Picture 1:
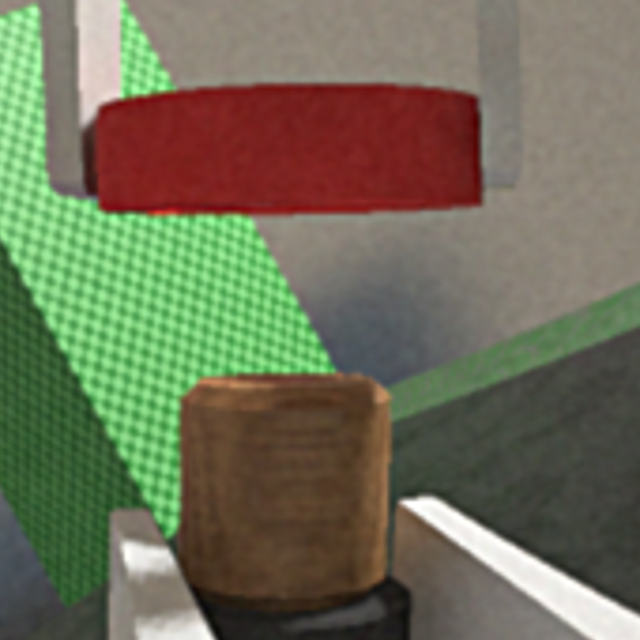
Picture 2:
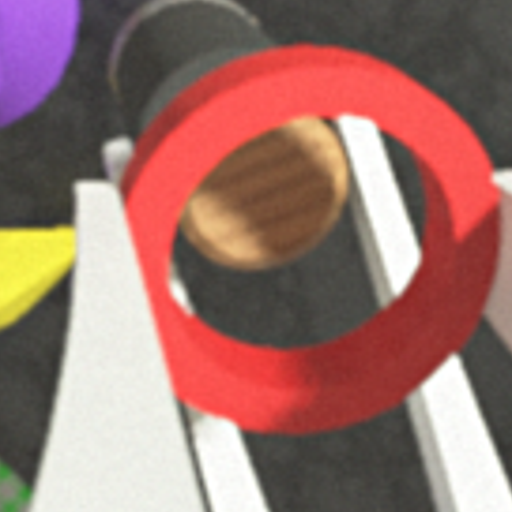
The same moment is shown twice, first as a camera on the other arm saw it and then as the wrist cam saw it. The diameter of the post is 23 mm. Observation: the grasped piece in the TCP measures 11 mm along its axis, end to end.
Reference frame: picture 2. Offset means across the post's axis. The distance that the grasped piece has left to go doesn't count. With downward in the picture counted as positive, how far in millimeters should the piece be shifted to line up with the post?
+1.2 mm
